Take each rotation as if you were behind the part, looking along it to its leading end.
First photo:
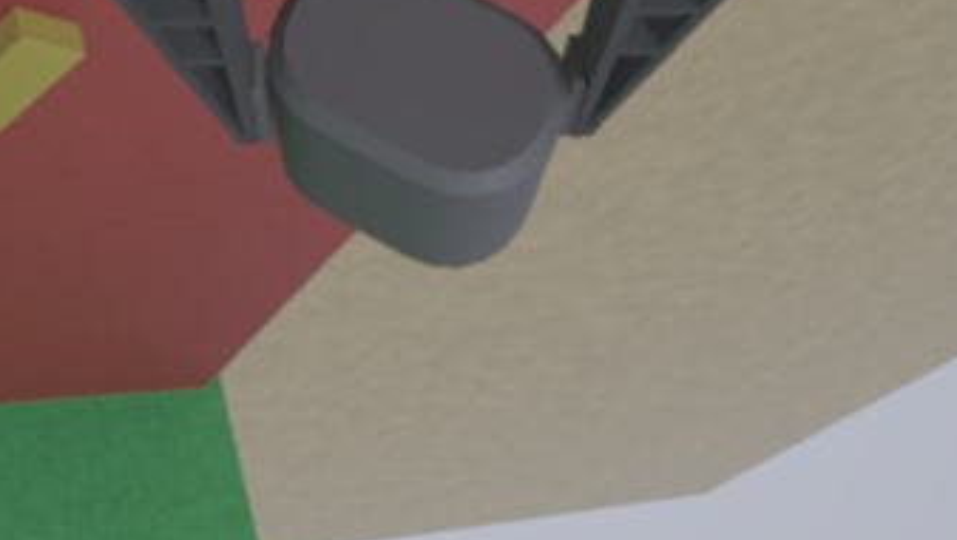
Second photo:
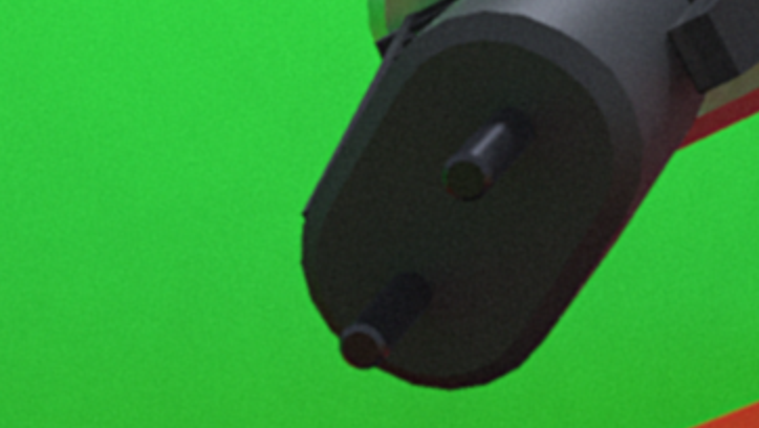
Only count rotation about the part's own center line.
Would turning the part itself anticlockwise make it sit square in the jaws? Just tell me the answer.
Yes
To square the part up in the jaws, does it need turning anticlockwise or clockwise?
Anticlockwise
